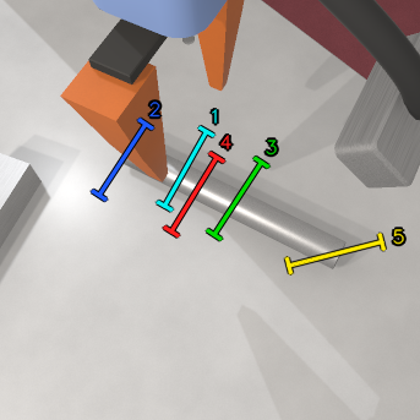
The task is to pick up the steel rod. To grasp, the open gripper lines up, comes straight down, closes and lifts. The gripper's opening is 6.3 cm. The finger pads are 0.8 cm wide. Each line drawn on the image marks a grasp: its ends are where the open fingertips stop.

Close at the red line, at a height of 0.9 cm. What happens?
It's held firmly, and lifts cleanly.
